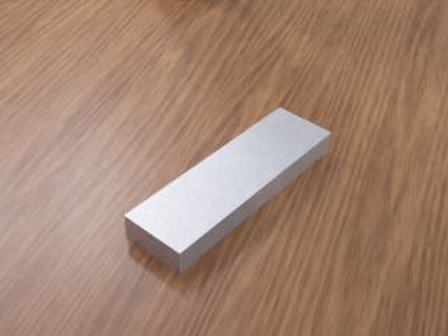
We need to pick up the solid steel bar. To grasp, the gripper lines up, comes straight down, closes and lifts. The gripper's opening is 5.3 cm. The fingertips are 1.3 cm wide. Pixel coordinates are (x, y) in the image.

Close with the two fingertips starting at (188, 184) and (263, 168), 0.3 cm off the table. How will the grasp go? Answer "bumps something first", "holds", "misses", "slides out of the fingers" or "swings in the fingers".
bumps something first
